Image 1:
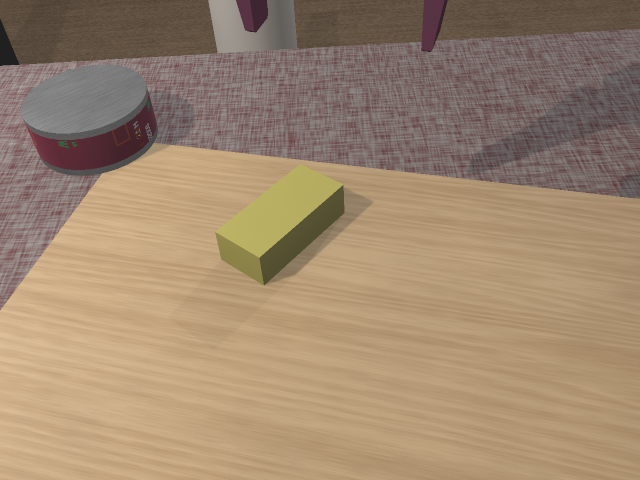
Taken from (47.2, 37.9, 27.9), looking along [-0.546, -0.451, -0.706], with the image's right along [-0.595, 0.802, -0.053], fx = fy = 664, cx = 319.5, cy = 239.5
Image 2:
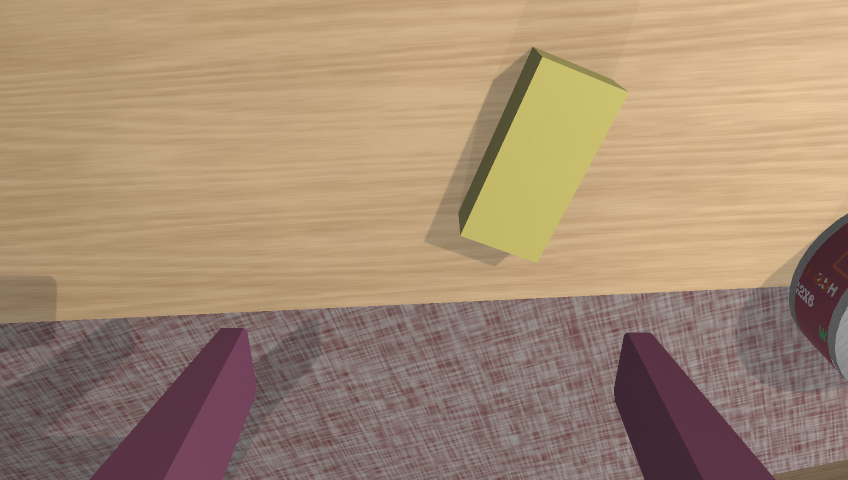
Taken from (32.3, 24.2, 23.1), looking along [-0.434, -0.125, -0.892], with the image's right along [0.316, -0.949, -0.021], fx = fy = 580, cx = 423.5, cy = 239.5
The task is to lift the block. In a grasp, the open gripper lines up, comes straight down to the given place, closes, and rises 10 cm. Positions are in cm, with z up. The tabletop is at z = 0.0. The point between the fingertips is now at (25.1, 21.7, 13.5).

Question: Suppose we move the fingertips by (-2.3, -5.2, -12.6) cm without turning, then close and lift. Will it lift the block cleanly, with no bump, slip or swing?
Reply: No

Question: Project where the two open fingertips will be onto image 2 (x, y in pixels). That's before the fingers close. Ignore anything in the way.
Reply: (444, 244) and (621, 246)

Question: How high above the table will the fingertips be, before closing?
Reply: 0.9 cm

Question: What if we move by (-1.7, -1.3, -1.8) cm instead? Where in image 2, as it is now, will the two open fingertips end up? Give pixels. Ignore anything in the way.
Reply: (311, 378) and (616, 382)

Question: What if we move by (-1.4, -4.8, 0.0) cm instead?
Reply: (446, 460) and (781, 465)

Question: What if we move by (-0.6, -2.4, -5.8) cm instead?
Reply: (380, 274) and (630, 276)

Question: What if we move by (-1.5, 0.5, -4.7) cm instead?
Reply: (271, 290) and (532, 293)

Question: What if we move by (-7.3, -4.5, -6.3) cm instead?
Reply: (383, 431) and (590, 434)

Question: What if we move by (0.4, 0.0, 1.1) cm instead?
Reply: (239, 379) and (645, 384)

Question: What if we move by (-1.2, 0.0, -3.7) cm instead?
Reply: (282, 306) and (560, 309)
